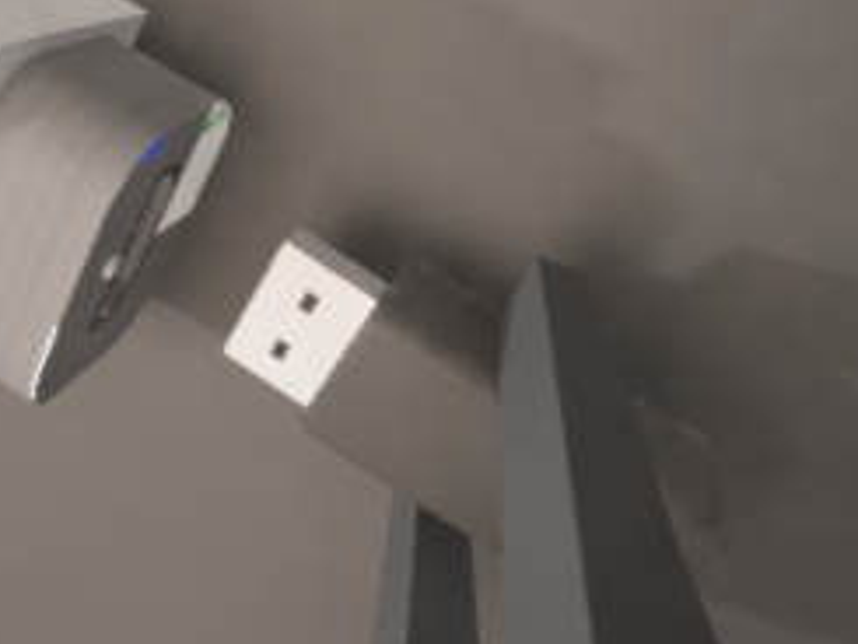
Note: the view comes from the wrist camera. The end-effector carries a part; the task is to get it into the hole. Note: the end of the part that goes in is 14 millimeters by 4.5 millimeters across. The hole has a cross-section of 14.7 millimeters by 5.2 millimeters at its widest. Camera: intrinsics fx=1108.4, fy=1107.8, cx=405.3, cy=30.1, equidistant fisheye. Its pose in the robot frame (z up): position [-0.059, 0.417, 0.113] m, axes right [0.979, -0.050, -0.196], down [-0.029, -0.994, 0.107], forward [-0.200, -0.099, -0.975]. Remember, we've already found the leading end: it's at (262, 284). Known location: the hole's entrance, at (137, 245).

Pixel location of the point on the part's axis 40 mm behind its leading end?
(657, 529)

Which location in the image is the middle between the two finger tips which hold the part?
(481, 384)

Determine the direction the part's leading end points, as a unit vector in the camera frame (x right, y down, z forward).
[-0.84, -0.53, 0.11]

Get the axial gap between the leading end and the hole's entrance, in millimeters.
10.3 mm

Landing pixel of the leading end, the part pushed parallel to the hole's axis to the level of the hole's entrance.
(160, 222)

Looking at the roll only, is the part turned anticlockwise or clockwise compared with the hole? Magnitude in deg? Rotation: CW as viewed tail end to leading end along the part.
Anticlockwise, 15 deg

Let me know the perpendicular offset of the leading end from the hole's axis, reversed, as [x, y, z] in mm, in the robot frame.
[-0.6, -1.0, 3.5]

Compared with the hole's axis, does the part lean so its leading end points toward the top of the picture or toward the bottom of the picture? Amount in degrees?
Up, 3 deg

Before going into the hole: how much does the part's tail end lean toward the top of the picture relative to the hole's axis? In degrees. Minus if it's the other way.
-3

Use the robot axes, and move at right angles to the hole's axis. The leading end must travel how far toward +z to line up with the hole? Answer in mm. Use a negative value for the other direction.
3.5

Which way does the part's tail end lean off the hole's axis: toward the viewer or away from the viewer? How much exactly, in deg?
Away, 2 deg

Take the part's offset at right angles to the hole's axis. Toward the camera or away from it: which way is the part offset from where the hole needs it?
Away

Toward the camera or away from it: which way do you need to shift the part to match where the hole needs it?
Toward

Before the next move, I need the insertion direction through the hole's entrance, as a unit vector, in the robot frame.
[-0.86, 0.50, 0.00]
